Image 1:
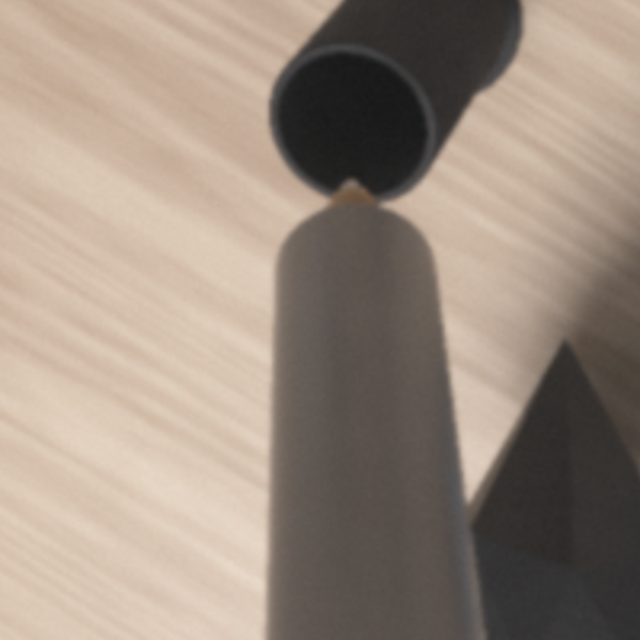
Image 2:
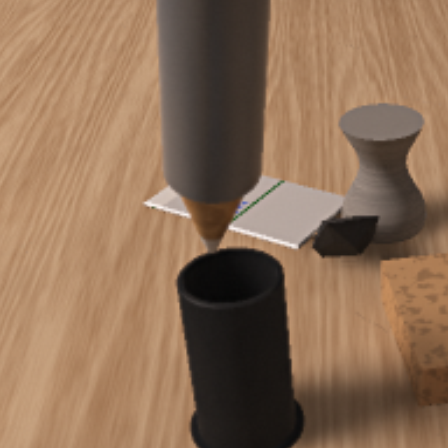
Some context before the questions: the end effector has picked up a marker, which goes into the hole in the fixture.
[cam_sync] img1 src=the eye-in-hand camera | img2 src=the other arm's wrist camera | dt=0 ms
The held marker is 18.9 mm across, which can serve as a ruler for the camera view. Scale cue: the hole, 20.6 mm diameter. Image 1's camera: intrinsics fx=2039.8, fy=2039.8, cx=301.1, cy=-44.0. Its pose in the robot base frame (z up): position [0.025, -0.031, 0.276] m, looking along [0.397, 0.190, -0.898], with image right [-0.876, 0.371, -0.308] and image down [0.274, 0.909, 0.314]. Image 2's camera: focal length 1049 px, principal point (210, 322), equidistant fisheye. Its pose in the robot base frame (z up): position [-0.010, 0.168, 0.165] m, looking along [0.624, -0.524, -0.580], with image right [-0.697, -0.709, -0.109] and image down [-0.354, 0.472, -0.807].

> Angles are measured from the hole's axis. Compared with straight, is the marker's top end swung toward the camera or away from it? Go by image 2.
The top end is swung toward the camera.
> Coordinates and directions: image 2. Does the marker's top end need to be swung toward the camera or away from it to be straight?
The top end needs to be swung away from the camera.
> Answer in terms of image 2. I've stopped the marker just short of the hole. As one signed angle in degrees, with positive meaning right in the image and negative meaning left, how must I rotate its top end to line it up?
-5.3°
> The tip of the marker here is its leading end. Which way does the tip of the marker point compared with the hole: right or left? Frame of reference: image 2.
Left
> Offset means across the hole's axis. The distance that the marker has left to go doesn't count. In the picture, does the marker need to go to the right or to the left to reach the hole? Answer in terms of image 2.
It needs to go to the right.
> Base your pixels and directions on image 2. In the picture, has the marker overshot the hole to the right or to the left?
It has overshot to the left.
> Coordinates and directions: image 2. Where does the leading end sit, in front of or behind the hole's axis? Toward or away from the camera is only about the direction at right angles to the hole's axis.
in front
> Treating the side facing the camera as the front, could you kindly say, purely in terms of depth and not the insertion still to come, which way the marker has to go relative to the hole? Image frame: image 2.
Toward the back
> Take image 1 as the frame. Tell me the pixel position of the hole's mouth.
(351, 125)
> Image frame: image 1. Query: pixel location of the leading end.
(350, 187)
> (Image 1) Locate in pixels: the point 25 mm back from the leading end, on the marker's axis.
(355, 283)
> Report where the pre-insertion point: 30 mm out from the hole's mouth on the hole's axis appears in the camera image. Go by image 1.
(278, 224)
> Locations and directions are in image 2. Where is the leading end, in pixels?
(211, 249)
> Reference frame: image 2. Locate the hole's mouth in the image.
(229, 275)
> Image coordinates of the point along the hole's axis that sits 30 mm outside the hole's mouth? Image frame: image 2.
(214, 149)
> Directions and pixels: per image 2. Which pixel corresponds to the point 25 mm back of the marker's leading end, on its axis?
(212, 161)
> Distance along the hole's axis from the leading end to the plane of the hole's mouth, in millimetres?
9 mm
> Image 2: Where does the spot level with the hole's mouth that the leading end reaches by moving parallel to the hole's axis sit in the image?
(216, 287)
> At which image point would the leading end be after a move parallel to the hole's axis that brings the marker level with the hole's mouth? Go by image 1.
(371, 157)
